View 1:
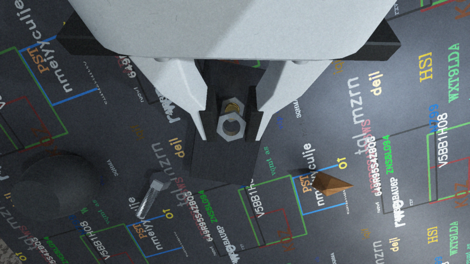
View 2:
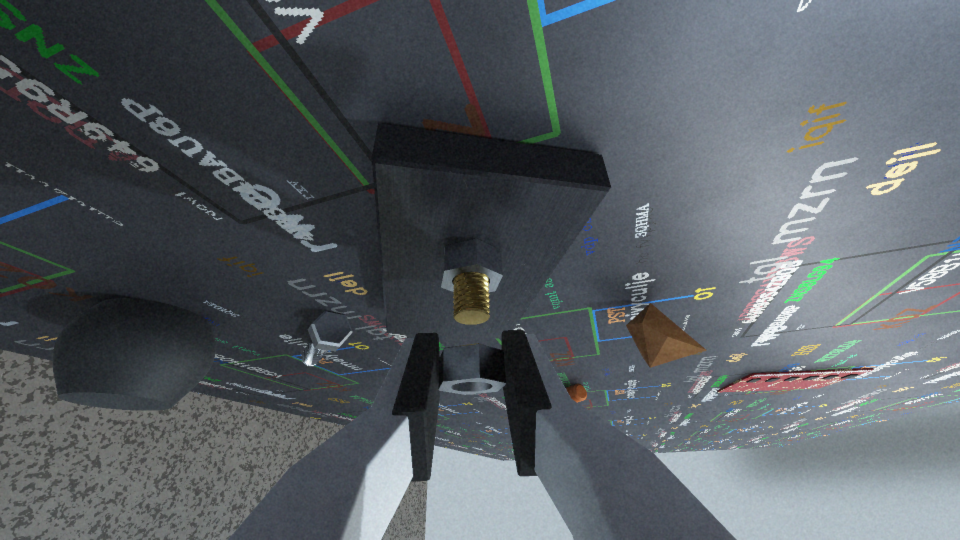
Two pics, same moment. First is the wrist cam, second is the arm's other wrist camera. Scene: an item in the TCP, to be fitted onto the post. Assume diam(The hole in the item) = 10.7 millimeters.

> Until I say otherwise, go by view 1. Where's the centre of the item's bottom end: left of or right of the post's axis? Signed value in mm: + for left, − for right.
0.3

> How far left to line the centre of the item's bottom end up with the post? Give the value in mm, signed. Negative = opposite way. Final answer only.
-0.3

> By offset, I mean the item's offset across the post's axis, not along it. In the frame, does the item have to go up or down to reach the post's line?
It has to go up in the frame.

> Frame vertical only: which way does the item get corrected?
Toward the top
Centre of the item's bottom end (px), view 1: (231, 123)
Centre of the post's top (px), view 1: (232, 112)
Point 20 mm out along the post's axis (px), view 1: (231, 118)
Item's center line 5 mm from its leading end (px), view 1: (231, 125)
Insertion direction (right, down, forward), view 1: [0.00, -0.27, 0.96]
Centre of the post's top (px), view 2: (471, 317)
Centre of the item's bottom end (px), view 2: (471, 354)
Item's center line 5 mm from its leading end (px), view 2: (471, 373)
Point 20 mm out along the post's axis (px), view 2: (472, 396)
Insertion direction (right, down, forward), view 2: [-0.02, -0.85, 0.52]
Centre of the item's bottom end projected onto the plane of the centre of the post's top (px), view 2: (470, 326)
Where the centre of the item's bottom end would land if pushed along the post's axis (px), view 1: (231, 121)

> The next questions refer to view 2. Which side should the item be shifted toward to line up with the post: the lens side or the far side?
the lens side

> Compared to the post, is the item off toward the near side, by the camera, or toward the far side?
Toward the far side, 5.8 mm.
